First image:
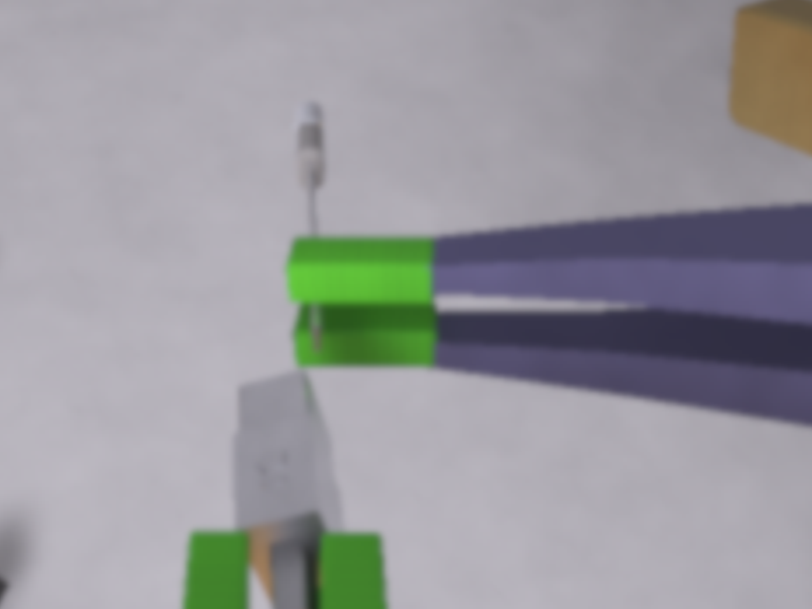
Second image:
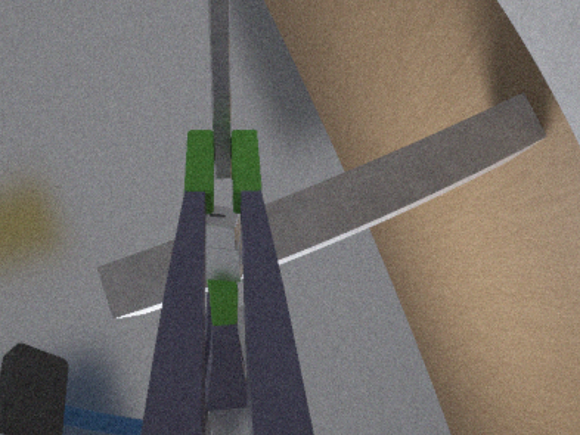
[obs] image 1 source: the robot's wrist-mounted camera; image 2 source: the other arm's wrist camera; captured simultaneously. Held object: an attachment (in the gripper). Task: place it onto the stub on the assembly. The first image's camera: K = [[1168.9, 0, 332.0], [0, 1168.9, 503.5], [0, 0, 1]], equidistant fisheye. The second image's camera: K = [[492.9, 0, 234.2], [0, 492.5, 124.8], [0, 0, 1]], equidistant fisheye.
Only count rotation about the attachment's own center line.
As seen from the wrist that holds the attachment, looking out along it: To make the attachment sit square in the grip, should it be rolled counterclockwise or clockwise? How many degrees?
17.4° clockwise

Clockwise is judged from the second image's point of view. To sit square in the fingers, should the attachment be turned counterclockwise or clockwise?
counterclockwise

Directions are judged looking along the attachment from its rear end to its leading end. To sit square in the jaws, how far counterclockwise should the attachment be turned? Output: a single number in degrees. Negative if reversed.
-17.4

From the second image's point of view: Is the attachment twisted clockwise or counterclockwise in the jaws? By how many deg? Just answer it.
17.4° clockwise
